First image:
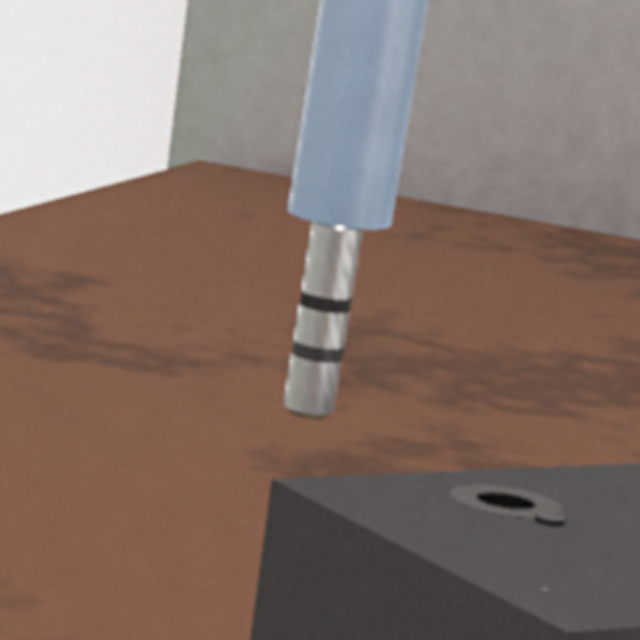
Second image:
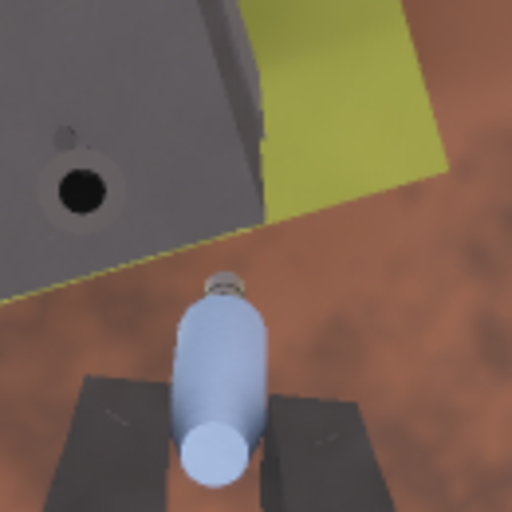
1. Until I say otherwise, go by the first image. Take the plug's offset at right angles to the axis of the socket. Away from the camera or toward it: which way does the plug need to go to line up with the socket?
toward

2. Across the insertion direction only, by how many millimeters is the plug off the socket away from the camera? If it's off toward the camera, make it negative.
+3.1 mm

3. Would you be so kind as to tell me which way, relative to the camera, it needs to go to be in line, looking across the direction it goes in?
Toward the camera

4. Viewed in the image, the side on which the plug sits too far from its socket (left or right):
Left

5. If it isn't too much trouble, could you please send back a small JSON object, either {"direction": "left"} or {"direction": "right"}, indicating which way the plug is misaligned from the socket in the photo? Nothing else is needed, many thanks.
{"direction": "left"}

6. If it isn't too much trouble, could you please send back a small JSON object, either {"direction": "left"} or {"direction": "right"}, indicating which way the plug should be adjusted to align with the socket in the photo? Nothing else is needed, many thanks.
{"direction": "right"}
